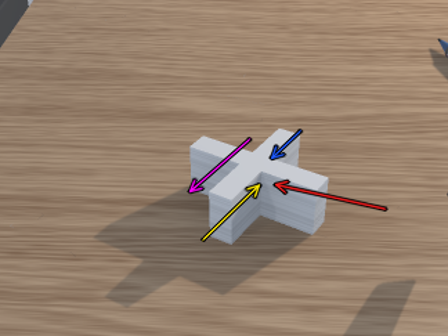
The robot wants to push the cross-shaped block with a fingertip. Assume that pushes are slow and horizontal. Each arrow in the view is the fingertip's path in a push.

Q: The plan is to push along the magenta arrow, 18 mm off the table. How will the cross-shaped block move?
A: It slides, and turns counterclockwise by about 50° (seen from above).
